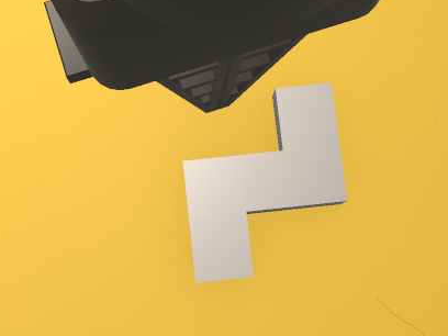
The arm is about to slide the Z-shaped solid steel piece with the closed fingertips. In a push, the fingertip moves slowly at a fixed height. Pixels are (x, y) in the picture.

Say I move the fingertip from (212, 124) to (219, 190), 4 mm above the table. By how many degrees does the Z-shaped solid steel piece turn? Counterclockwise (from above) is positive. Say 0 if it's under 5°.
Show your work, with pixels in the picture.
In the picture, it goes mostly down.
The center of mass is at (263, 183).
The push's line passes left of the center of mass.
Pushing down, left of the center of mass, turns it counterclockwise.
Answer: 21
